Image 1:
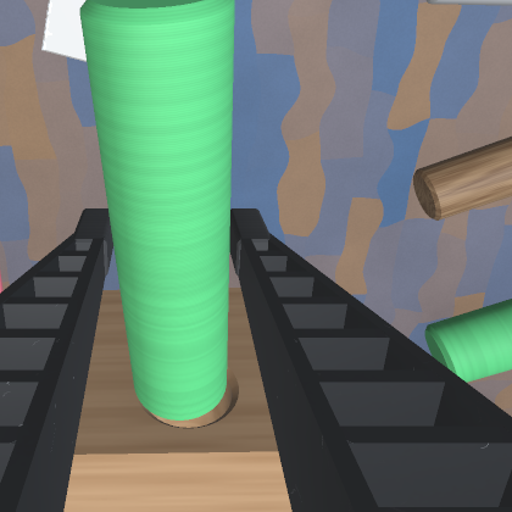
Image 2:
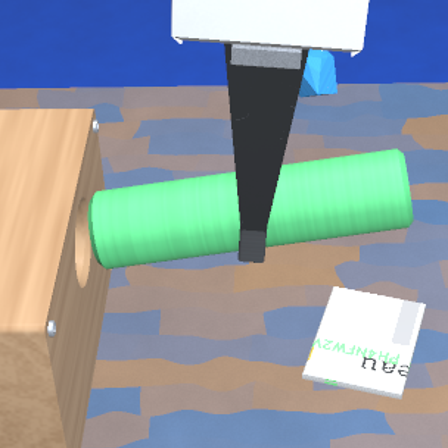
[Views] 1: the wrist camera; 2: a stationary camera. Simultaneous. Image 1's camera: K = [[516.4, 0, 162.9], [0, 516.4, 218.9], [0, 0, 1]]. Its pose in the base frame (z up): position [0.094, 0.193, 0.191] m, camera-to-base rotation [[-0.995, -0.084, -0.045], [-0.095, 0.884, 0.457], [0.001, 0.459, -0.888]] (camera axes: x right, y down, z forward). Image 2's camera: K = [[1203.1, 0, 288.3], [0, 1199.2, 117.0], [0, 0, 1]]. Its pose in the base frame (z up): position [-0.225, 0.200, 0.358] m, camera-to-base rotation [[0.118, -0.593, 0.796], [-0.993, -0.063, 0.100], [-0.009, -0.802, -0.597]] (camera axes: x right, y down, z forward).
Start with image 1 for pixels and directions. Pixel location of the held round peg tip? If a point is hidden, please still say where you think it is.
(180, 383)

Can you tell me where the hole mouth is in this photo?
(187, 386)

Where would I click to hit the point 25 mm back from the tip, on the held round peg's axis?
(176, 325)

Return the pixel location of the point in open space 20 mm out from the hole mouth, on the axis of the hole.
(187, 335)

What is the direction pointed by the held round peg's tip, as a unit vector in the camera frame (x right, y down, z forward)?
[0.06, 0.81, 0.58]

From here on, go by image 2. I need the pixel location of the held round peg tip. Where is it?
(96, 230)

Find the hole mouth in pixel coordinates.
(83, 242)

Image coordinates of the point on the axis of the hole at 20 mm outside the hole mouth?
(140, 242)

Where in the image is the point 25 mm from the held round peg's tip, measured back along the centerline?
(167, 221)

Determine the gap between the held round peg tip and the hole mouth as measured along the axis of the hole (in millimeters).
5

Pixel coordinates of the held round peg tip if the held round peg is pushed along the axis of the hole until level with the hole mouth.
(83, 230)

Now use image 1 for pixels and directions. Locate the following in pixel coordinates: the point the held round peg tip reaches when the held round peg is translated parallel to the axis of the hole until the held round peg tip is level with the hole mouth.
(180, 395)

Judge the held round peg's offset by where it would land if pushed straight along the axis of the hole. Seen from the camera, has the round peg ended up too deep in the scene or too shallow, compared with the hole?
Too shallow

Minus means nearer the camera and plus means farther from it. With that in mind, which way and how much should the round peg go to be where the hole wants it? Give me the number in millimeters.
+4 mm

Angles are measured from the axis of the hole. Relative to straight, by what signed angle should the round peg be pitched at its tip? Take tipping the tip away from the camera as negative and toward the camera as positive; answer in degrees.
+8°

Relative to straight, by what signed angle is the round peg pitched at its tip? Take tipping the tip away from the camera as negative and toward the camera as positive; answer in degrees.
-8°

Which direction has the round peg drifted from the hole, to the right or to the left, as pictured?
It has drifted to the left.

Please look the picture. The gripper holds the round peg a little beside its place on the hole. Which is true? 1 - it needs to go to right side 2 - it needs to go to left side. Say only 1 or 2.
1

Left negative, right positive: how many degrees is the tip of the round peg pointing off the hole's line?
2°

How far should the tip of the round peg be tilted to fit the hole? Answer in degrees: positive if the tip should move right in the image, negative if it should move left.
-2°

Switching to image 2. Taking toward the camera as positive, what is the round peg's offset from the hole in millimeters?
1 mm
